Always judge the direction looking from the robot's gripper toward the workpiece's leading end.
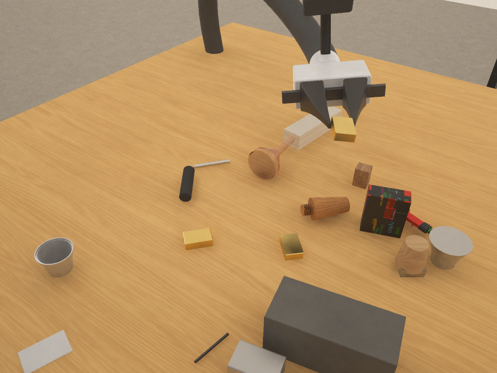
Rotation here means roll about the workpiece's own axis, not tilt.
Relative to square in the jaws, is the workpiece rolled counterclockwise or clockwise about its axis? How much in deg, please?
10.7° counterclockwise

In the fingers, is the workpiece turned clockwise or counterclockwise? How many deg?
10.7° counterclockwise

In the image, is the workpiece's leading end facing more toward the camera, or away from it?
toward
